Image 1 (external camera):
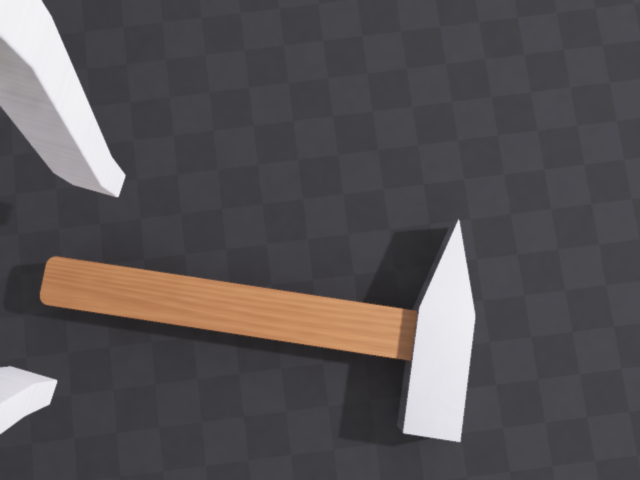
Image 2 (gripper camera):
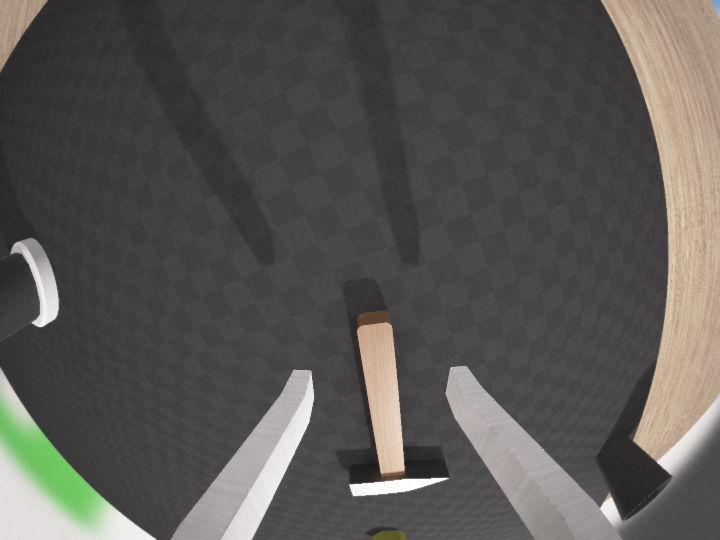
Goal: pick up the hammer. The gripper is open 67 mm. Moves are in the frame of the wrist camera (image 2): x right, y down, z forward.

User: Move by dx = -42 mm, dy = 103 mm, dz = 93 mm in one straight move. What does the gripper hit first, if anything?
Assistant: The hammer

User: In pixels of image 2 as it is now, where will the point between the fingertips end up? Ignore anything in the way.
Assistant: [325, 447]

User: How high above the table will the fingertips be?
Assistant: -15 mm

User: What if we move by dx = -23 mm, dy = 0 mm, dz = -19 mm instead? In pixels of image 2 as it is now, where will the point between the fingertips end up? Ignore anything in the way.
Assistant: [331, 401]

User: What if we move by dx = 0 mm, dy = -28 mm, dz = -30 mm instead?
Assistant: [388, 345]

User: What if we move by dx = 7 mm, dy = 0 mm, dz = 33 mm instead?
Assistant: [388, 362]
